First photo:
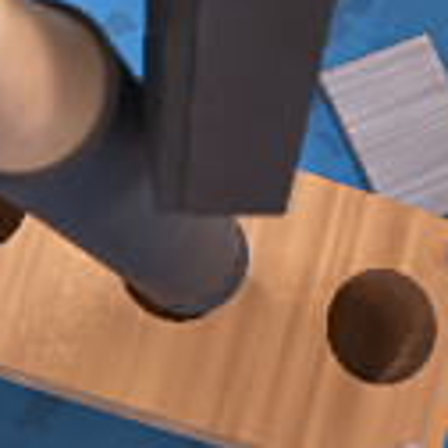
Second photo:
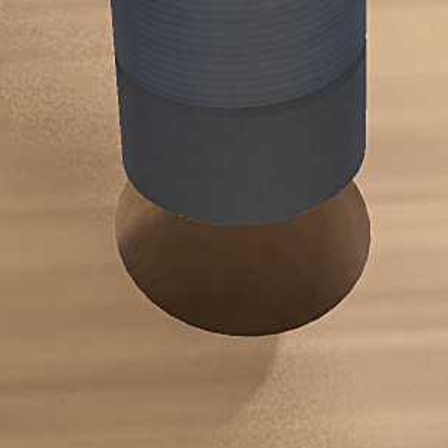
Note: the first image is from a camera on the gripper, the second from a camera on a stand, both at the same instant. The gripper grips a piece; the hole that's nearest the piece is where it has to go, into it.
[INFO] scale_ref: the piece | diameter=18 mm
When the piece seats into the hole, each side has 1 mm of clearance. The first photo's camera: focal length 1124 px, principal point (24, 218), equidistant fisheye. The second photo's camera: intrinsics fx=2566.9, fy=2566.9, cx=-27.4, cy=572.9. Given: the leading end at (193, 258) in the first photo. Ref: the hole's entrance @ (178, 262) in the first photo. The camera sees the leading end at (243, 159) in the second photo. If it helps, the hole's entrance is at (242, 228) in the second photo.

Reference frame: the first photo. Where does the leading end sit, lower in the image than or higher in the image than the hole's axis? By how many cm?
Lower, 0.14 cm

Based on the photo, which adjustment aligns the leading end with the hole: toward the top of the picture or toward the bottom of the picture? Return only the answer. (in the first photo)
Up

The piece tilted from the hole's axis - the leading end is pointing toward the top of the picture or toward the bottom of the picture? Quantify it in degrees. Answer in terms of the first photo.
Down, 1 deg

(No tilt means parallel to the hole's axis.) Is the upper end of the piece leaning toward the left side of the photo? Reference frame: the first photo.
Yes
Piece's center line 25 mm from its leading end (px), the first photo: (159, 223)
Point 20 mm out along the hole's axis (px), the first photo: (194, 238)
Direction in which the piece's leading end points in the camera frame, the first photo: [0.33, 0.22, 0.92]
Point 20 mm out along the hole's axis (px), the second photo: (266, 68)
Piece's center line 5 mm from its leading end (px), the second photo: (241, 104)
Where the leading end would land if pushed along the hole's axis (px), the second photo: (231, 243)
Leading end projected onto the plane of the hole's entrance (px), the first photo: (184, 270)
